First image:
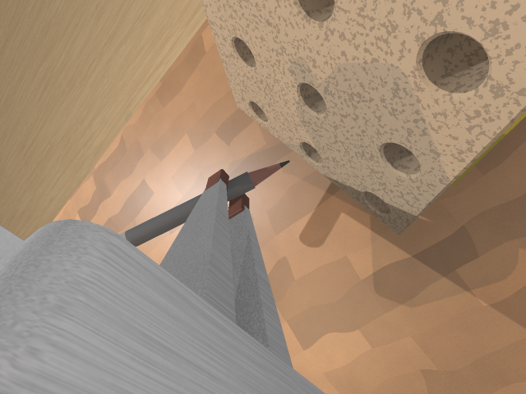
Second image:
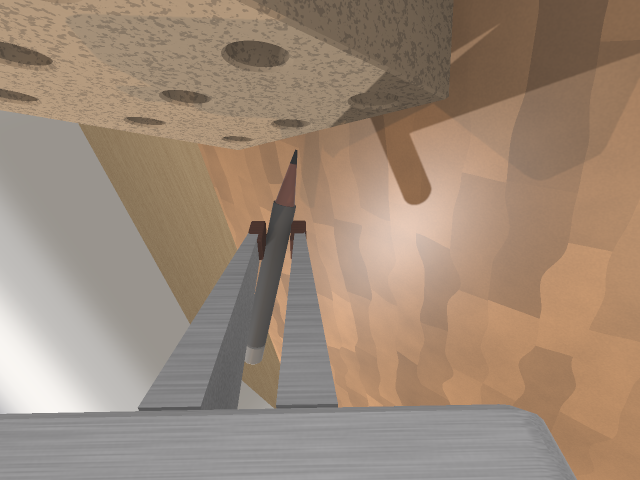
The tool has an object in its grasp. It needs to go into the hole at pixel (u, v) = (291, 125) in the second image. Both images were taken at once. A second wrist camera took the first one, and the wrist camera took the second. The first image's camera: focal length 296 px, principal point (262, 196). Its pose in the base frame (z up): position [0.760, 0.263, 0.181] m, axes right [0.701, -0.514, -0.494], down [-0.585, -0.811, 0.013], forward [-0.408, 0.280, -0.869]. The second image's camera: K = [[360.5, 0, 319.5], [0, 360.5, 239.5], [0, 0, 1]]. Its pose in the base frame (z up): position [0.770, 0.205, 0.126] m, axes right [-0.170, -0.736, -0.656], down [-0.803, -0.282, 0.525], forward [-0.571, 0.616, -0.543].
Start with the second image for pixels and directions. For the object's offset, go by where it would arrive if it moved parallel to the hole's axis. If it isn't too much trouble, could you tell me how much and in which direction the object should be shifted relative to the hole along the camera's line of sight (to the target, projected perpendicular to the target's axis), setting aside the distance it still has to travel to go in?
14.1 mm toward the camera
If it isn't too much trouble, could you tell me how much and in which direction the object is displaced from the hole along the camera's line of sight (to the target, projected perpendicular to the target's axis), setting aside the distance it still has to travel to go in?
14.1 mm away from the camera
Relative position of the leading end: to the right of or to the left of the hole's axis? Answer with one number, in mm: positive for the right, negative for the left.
2.0
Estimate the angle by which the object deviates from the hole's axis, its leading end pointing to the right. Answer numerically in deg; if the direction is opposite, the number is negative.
11
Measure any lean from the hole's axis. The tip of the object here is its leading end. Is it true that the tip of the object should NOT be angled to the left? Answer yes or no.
no
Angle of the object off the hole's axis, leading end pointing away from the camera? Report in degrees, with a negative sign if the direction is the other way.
-15
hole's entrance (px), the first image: (311, 153)
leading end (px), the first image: (289, 160)
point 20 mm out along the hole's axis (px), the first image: (283, 179)
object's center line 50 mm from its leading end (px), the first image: (209, 200)
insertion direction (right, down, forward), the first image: [0.72, -0.67, 0.17]
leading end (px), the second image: (296, 149)
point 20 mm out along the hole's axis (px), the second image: (290, 177)
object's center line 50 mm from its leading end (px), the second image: (273, 257)
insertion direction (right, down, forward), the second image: [0.03, -1.00, -0.06]
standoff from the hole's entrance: 6.7 mm
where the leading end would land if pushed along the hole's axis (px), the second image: (296, 133)
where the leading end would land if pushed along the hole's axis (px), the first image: (298, 153)
